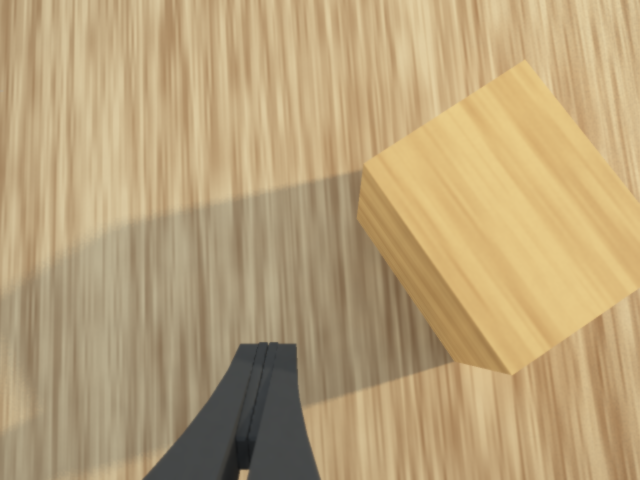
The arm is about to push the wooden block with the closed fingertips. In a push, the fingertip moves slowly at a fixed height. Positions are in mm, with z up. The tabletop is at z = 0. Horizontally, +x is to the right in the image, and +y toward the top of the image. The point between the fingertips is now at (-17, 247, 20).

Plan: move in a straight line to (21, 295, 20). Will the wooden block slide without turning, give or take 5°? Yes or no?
No
